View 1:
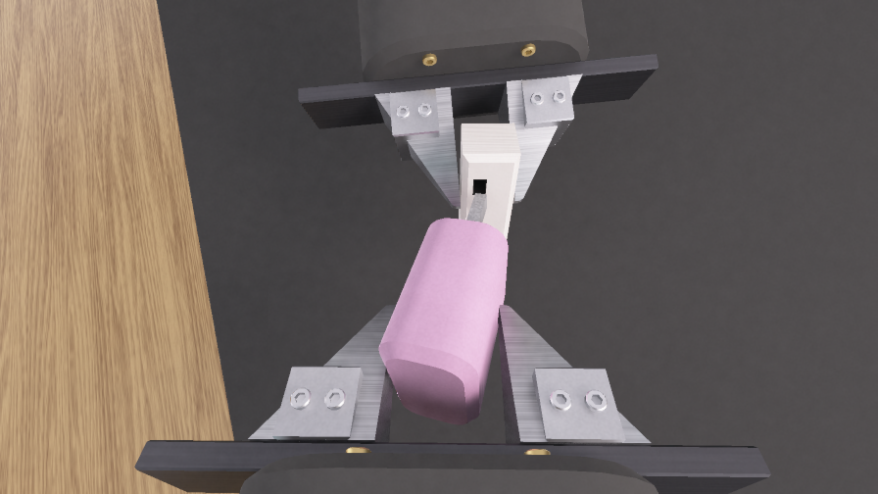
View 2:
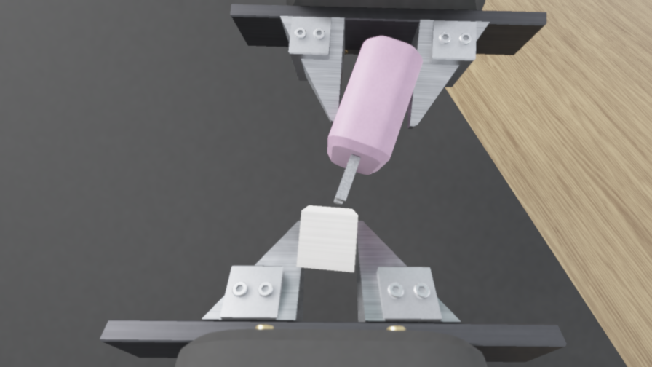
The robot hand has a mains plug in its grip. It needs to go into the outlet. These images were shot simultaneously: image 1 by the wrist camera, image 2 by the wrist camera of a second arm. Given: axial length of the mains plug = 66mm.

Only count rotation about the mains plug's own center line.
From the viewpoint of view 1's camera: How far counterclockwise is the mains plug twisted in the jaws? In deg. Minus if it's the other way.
4
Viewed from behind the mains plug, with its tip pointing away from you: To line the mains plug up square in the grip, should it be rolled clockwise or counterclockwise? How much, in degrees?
4° clockwise
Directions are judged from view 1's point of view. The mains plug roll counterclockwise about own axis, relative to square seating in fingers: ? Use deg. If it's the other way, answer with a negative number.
4
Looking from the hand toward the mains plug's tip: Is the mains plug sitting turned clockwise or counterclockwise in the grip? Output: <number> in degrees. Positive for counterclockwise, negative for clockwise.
4
